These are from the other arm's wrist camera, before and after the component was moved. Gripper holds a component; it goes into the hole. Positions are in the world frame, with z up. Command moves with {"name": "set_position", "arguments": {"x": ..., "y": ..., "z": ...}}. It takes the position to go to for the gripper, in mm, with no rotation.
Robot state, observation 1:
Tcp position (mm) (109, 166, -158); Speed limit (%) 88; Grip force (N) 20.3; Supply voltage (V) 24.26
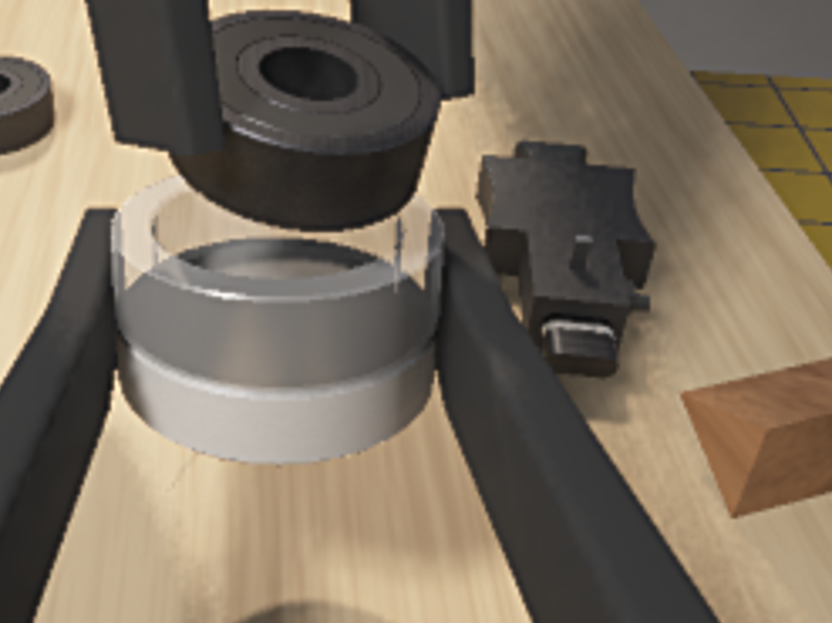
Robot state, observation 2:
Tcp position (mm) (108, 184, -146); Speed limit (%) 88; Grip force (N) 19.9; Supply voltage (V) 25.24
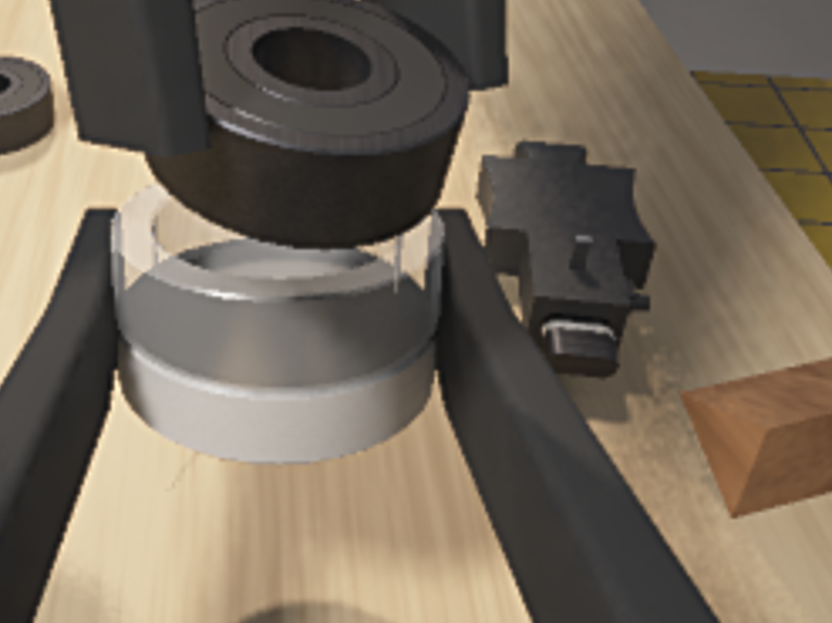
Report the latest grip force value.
19.9 N
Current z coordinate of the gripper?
-146 mm
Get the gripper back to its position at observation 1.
{"name": "set_position", "arguments": {"x": 109, "y": 166, "z": -158}}
